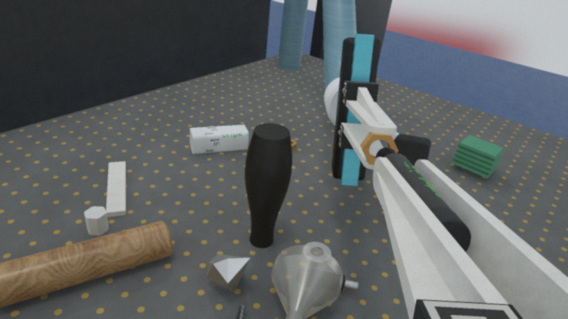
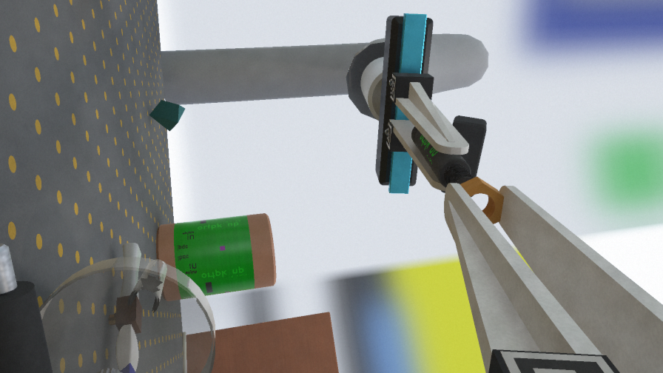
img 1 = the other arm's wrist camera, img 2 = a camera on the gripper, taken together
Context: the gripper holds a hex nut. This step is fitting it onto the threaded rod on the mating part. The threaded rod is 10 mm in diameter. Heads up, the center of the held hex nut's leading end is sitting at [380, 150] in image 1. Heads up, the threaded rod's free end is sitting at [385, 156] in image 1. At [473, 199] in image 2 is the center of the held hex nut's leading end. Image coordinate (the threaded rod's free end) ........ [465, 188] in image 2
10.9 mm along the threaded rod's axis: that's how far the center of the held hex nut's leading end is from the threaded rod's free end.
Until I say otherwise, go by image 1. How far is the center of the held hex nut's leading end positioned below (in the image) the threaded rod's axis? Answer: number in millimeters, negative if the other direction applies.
0
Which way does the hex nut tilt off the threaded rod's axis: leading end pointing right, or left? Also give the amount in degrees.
Left, 3 deg
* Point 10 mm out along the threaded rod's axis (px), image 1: [381, 150]
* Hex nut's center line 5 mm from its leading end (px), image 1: [378, 147]
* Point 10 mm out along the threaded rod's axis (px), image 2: [473, 198]
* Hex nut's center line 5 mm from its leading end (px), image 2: [476, 204]
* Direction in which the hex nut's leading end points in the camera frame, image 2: [0.03, -0.31, 0.95]
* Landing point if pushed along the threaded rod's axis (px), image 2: [465, 189]
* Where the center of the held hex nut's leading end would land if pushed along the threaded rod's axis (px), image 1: [384, 156]
